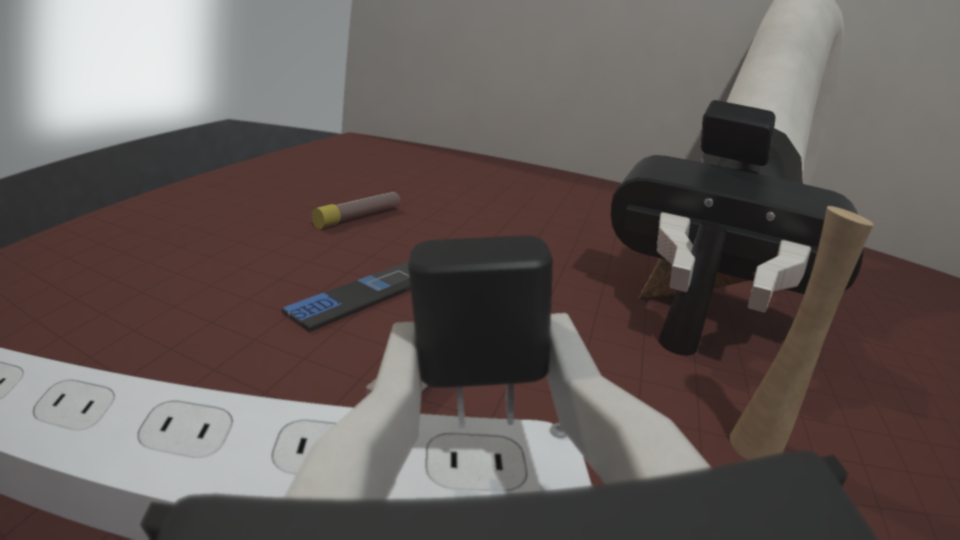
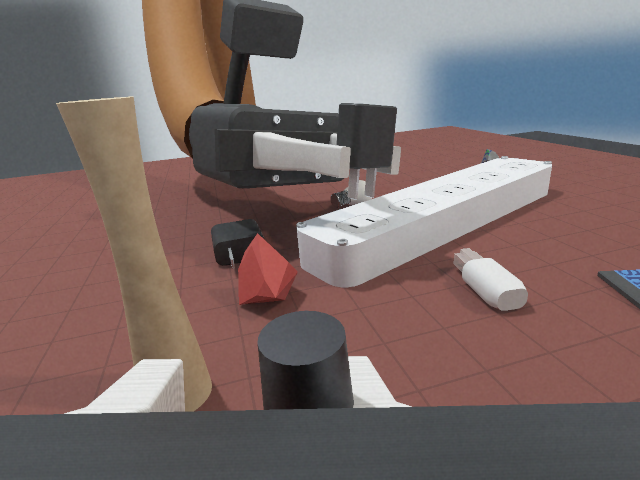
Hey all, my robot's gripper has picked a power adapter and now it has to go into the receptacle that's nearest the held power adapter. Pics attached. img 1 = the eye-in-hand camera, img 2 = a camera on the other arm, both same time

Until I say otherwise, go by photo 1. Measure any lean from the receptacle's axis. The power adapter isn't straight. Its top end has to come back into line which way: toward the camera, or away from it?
away

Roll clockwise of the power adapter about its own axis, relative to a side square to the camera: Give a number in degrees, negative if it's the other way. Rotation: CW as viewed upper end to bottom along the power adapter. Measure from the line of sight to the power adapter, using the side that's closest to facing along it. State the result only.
-2

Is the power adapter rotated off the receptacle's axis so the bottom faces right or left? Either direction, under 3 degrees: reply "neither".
right

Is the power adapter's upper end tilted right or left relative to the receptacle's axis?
left

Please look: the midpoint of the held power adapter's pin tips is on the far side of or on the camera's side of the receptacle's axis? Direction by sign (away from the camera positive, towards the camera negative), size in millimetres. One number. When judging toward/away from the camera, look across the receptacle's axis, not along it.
0.5

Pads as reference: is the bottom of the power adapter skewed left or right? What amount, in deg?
0 degrees

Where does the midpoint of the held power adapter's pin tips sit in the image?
(485, 419)

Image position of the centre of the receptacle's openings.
(476, 460)

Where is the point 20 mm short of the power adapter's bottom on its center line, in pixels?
(483, 358)

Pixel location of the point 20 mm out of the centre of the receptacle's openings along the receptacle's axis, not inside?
(485, 407)

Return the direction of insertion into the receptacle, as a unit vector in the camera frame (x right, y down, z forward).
[-0.12, 0.91, 0.41]

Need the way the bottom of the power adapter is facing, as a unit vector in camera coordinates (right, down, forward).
[0.03, 0.91, 0.42]

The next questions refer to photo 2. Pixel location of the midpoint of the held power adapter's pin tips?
(360, 197)

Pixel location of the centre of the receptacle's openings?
(362, 223)

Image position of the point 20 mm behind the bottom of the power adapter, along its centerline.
(364, 161)

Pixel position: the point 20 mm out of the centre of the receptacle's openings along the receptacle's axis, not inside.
(361, 189)

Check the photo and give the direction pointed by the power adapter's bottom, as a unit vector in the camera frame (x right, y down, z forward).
[-0.05, 0.95, 0.30]

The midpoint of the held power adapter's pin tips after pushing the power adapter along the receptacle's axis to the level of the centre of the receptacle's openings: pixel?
(361, 223)

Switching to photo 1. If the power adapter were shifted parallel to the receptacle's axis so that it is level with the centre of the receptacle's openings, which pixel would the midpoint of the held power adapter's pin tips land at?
(478, 460)
